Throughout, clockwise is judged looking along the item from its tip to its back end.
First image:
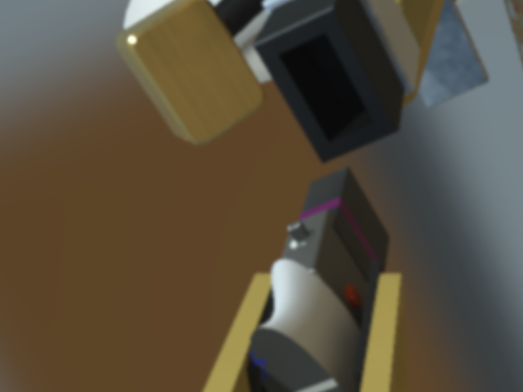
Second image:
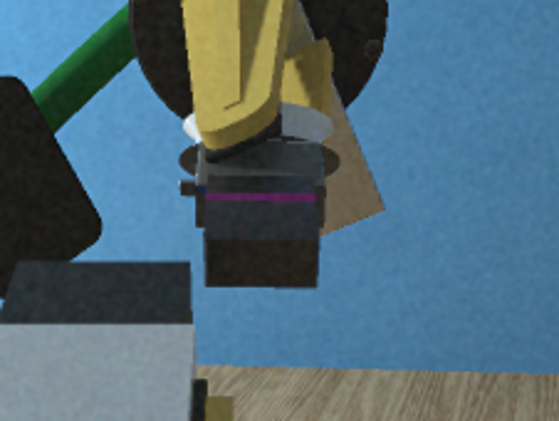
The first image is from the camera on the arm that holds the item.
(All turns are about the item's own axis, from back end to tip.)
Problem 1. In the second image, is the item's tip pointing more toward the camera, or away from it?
Toward
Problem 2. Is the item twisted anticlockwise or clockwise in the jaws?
Clockwise
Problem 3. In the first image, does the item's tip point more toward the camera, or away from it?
Away
